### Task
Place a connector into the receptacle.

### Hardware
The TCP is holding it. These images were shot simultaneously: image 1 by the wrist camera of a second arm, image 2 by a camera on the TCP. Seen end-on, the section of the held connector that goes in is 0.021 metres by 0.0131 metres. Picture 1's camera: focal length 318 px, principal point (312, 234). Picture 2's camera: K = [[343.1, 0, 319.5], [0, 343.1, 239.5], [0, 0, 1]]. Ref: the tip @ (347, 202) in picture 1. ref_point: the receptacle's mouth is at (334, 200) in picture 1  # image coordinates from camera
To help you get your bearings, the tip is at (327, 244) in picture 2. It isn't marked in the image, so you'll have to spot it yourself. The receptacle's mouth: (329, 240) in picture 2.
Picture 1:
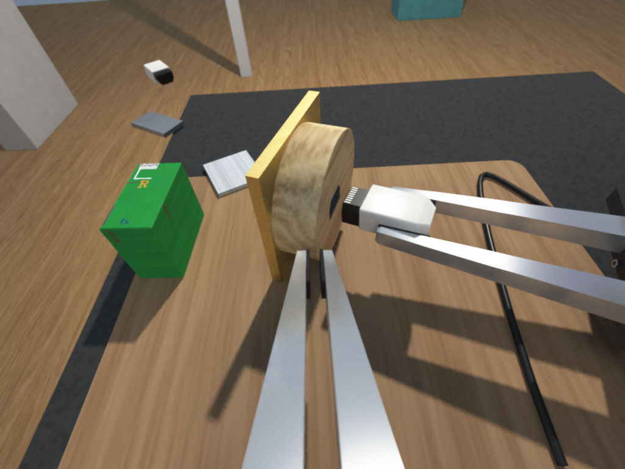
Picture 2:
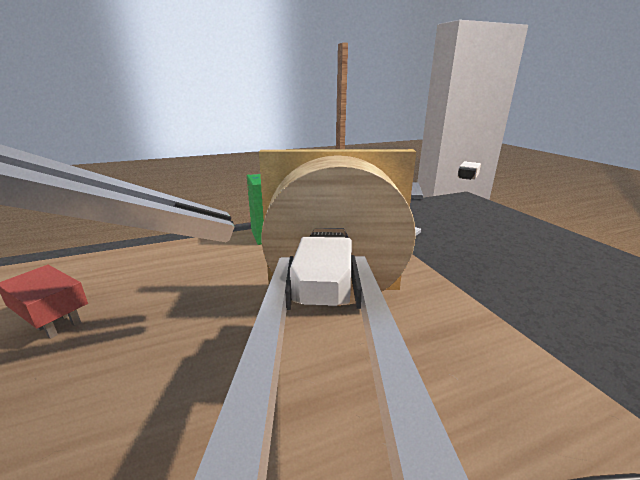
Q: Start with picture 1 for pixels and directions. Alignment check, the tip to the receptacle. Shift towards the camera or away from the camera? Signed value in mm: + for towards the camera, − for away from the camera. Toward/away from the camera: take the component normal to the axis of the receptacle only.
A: -2.0
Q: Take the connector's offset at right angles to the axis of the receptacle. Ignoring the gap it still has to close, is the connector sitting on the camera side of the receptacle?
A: Yes
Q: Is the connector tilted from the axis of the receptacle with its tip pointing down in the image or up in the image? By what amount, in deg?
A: Up, 2 degrees
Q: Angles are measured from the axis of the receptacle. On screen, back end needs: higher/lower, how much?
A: Higher, 2°
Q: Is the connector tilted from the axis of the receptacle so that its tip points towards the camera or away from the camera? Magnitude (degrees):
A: Away, 7 degrees
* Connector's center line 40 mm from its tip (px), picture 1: (415, 218)
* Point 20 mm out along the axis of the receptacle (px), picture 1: (367, 207)
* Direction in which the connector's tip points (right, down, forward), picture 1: [-0.90, -0.26, 0.36]
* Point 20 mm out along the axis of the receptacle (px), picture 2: (330, 258)
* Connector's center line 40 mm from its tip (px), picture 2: (320, 282)
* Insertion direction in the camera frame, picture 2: [-0.01, -0.43, 0.90]
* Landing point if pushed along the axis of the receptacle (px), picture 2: (327, 237)
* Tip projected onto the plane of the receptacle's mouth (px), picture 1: (334, 199)
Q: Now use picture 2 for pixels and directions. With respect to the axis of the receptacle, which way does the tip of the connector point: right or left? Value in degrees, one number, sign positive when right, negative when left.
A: 6
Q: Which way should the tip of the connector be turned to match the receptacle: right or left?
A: Left
